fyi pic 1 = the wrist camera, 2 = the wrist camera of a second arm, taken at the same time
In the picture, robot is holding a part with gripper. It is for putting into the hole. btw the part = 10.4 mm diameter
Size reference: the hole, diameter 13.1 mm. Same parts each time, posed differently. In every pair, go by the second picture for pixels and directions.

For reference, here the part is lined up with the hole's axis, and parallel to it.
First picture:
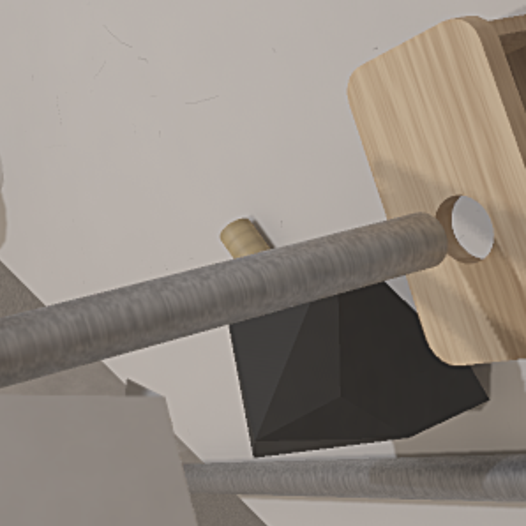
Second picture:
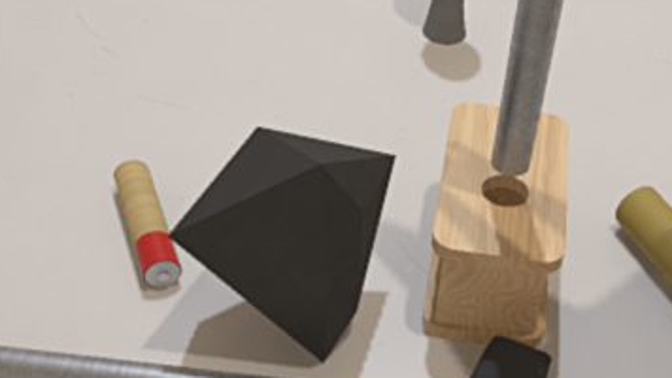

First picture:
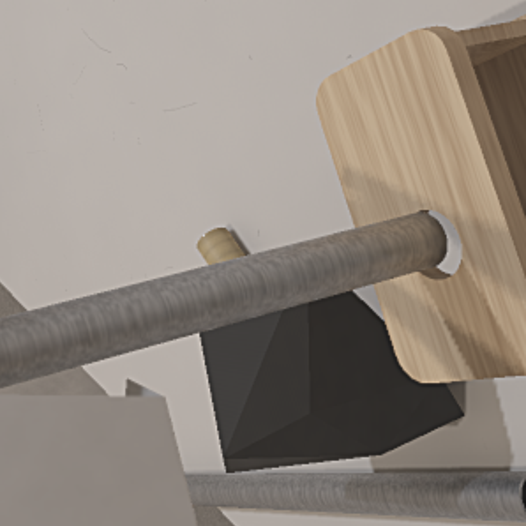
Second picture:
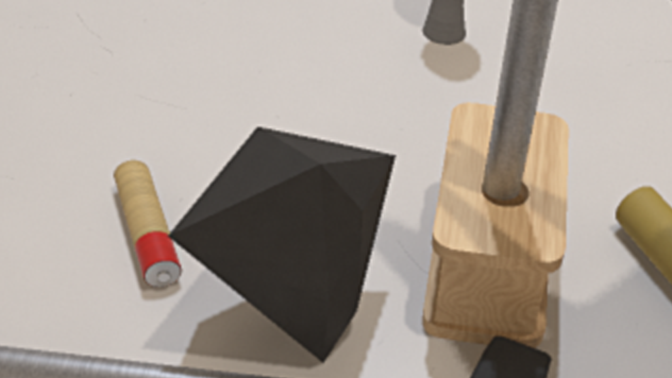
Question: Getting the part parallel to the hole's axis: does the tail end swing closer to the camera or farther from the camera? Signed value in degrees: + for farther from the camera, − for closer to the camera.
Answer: 0
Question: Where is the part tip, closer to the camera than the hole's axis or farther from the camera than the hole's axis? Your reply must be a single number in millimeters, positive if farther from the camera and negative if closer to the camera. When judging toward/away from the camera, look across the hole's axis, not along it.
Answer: 1.1
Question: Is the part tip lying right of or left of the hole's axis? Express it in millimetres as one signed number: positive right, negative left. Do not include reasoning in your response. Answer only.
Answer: -1.2
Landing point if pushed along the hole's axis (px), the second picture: [501, 187]
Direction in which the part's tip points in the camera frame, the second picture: [-0.11, 0.69, 0.71]
